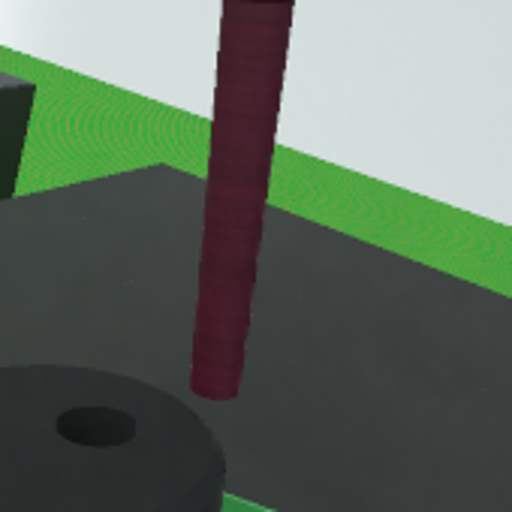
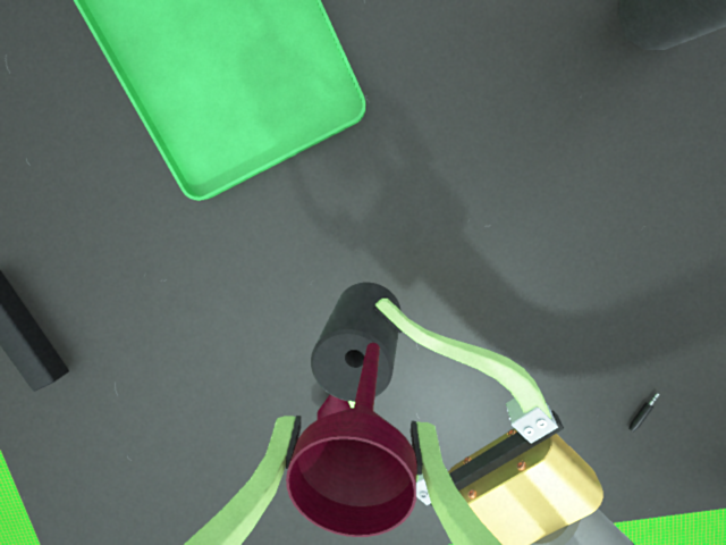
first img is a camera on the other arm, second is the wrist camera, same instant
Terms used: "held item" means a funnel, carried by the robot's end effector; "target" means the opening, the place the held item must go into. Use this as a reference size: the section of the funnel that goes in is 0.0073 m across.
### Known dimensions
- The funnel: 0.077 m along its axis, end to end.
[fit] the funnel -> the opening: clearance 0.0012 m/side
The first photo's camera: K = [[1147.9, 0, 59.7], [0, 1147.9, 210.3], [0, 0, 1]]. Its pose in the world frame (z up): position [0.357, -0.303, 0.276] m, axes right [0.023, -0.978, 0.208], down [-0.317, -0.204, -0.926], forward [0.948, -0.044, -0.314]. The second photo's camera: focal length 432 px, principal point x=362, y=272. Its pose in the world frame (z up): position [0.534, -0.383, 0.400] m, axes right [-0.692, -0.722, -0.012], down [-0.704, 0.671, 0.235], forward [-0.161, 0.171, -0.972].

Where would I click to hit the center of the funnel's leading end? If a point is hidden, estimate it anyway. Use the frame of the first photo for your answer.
x=214, y=387

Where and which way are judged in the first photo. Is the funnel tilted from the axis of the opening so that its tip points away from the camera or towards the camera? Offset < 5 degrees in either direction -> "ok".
ok

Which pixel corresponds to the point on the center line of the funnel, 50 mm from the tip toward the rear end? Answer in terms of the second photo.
x=361, y=424

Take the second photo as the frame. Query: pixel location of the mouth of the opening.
x=354, y=358

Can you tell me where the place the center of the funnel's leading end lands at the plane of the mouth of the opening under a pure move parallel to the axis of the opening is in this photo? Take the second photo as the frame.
x=374, y=342

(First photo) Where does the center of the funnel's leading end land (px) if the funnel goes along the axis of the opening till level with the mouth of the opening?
x=210, y=429

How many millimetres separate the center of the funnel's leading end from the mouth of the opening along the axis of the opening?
5.4 mm

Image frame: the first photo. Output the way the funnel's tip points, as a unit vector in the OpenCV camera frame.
[-0.05, 0.94, 0.34]

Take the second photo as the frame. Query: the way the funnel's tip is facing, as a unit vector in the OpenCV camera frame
[0.11, -0.35, 0.93]

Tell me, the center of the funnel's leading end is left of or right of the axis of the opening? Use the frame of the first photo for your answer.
Right

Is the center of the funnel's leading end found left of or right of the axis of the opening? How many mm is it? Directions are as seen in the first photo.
Right, 13.2 mm

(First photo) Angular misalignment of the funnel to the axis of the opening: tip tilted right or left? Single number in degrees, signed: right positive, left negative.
-1

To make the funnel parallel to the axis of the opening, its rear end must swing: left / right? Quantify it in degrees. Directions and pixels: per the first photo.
Left, 1 degree

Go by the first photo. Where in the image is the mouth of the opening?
x=97, y=425

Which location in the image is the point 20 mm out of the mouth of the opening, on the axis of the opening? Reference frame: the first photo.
x=104, y=264

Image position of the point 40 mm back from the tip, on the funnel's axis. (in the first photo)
x=253, y=43

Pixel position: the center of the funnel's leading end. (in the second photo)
x=373, y=348
